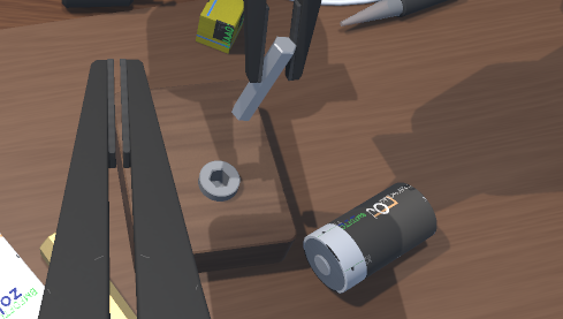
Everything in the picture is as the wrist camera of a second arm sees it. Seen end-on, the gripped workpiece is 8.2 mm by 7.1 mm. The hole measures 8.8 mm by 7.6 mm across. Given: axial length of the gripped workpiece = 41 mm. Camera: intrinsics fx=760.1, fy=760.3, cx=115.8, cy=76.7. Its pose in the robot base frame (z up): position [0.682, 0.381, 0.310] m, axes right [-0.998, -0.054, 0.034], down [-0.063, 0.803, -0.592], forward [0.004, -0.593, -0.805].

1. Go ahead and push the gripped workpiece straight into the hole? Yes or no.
No. Swing the gripped workpiece's tail end 10° to the left and 5° nearer to the camera, pivoting on its bottom. Twist it 2° anticlockwise, as seen from its tail end. Move the gripped workpiece 1 mm to the left and 3 mm nearer to the camera. Then slide it straight in.

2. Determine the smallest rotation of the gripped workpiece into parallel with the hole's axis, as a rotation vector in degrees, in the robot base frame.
[-2, 11, 0]

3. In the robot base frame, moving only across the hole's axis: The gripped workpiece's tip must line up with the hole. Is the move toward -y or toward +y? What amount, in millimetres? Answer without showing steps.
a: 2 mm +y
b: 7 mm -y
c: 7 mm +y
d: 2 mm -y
a

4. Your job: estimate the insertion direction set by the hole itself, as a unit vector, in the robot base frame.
[0.00, 0.00, -1.00]

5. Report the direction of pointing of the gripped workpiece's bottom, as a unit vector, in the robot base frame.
[0.20, 0.03, -0.98]
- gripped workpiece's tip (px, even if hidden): (241,113)
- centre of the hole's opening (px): (219,177)
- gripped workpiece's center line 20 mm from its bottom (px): (261,81)
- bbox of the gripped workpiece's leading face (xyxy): [232, 106, 249, 120]
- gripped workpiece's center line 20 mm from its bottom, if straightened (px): (250,81)
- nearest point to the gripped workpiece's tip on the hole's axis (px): (237,118)
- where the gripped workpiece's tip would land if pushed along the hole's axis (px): (223,172)
